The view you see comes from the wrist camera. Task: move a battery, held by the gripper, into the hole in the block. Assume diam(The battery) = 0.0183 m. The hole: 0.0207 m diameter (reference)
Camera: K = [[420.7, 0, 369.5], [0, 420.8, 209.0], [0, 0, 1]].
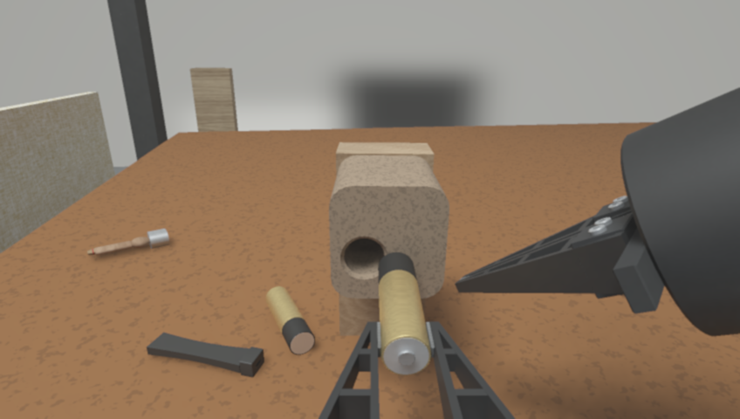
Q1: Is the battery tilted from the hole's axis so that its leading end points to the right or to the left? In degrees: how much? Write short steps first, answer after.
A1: Leading end at (396, 267)
50 mm back along its center line: (403, 330)
If it were straight, that would be at (403, 327)
The difference has a component of 0.4 px to the left
At about 2.53 px/mm, that's 0.4 / 2.53 = 0.2 mm
Its tail end leans asin(0.2 / 50) = 0° that way
=> 0 degrees
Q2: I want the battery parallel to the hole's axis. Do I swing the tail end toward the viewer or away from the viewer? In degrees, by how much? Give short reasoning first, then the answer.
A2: Leading end at (396, 267)
50 mm back along its center line: (403, 330)
If it were straight, that would be at (403, 327)
The difference has a component of 2.7 px away from the viewer
At about 2.13 px/mm, that's 2.7 / 2.13 = 1.3 mm
Its tail end leans asin(1.3 / 50) = 1° that way, so its leading end points toward the viewer
=> 1 degree toward
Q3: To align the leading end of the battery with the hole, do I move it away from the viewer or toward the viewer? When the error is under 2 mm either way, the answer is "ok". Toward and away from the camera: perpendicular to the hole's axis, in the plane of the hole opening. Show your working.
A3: Leading end at (396, 267), hole at (364, 258)
Gap along the axis ≈ 0.4 mm
Pushed straight in, it lands at (395, 267)
Its miss has a component of 10.7 px away from the viewer
Scale that way ≈ 1.77 px/mm
Offset = 10.7 / 1.77 = 6.0 mm
=> Toward
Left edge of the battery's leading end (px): (378, 268)
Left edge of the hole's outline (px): (343, 259)
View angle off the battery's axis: 30 degrees
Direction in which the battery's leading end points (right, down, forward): [0.00, -0.37, 0.93]
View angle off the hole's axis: 27 degrees
